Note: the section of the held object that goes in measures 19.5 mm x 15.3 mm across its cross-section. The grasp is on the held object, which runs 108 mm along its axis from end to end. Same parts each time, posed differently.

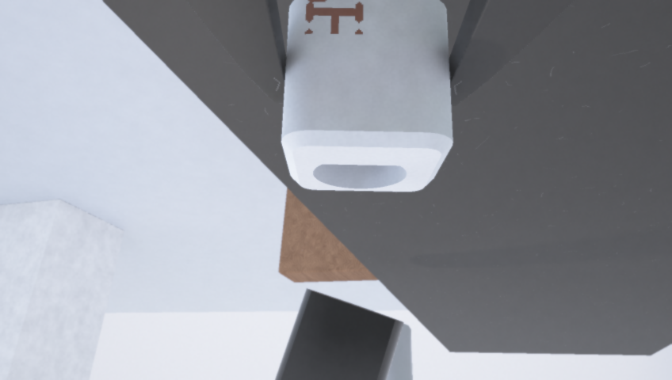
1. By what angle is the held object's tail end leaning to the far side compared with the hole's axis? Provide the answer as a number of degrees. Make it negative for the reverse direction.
5
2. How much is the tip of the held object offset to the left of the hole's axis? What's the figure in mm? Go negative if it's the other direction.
0.7
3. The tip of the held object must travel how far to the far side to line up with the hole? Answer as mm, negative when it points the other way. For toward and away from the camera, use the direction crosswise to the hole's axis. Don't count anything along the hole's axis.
15.5
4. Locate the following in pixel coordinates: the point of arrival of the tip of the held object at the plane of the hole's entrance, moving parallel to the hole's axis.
(356, 150)
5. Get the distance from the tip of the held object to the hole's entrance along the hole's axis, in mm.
31.5 mm

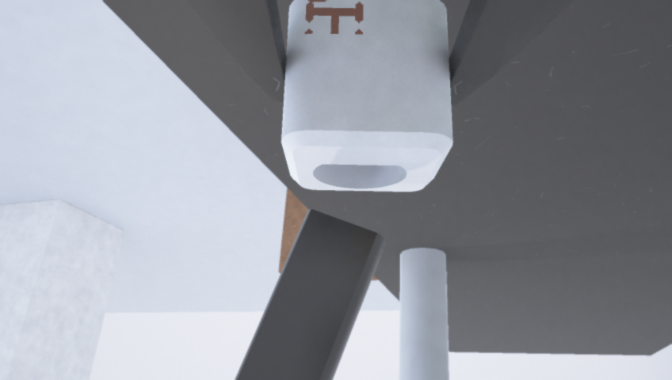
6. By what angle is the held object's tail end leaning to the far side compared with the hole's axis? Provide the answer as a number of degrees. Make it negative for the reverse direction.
1
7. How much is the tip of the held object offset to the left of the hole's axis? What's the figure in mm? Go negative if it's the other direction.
2.9
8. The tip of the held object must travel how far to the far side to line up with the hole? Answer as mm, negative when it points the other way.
-0.7
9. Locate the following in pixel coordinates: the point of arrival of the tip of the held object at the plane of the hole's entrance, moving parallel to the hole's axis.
(347, 175)
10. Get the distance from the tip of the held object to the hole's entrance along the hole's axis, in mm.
12.6 mm

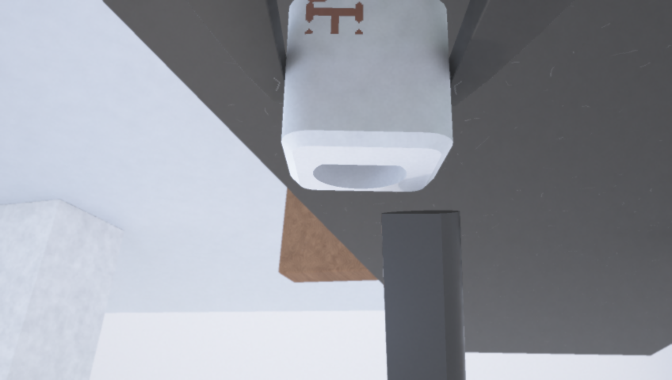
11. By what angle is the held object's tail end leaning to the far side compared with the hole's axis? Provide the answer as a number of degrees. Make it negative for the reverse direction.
17
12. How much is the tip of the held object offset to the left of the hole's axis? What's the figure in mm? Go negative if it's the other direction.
-14.6
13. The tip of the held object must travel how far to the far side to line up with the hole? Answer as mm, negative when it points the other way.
-10.7
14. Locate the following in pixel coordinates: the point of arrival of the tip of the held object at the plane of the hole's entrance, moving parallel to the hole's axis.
(419, 187)
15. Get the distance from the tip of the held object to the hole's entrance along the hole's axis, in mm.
6.5 mm

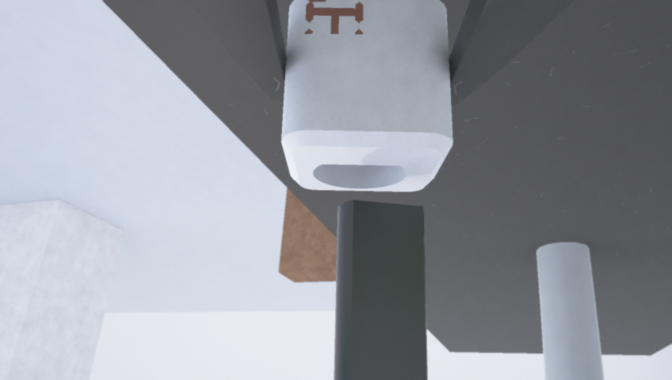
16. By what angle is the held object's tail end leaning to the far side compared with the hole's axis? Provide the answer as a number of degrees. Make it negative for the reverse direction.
0
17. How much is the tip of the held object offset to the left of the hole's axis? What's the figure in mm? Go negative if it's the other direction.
-4.9
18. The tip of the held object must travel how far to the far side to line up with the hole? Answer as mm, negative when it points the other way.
1.7
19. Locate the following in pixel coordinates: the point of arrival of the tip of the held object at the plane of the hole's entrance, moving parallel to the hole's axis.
(380, 172)
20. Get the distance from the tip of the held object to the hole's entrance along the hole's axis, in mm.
8.9 mm

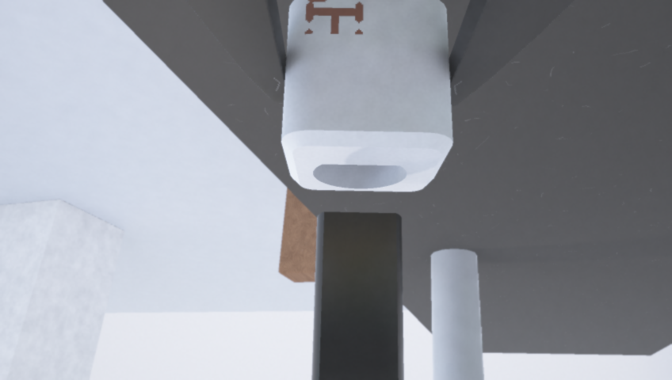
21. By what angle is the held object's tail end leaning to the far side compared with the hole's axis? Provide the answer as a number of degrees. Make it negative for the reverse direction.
0
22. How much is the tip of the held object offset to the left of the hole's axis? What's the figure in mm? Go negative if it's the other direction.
0.0
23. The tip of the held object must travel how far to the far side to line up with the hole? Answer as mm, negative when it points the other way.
0.0
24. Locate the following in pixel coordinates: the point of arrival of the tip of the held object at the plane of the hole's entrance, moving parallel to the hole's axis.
(359, 174)
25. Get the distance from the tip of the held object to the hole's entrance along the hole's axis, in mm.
10.7 mm

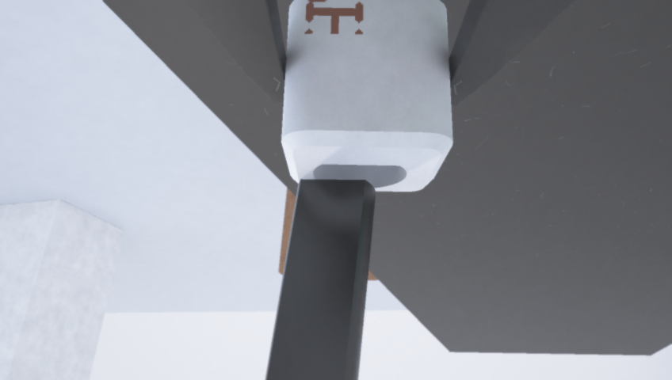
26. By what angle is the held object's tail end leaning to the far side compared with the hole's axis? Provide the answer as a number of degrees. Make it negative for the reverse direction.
-10
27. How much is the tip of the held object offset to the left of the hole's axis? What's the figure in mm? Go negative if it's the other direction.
5.5
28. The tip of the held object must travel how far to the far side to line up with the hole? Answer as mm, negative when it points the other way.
-7.3
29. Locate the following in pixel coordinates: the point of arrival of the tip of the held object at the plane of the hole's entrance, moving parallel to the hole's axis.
(337, 183)
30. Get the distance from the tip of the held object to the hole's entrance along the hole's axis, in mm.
1.6 mm

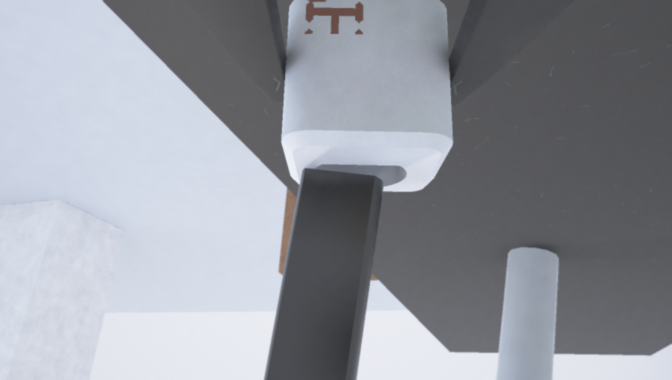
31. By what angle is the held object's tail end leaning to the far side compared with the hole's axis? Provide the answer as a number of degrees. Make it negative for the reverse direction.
2
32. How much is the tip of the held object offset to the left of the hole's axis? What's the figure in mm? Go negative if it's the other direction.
4.0
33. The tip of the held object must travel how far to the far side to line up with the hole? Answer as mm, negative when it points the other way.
1.0
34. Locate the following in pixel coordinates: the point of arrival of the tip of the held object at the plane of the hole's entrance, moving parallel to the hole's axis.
(342, 173)
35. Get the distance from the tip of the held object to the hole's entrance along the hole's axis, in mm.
1.5 mm

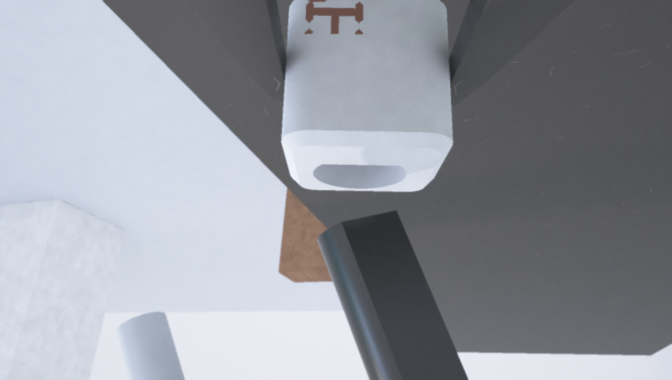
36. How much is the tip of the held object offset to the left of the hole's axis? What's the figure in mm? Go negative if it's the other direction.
0.5
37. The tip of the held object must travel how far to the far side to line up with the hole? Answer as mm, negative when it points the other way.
0.5
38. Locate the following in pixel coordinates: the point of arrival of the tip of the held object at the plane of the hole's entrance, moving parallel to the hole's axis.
(357, 174)
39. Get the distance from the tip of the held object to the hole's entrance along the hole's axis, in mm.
12.4 mm
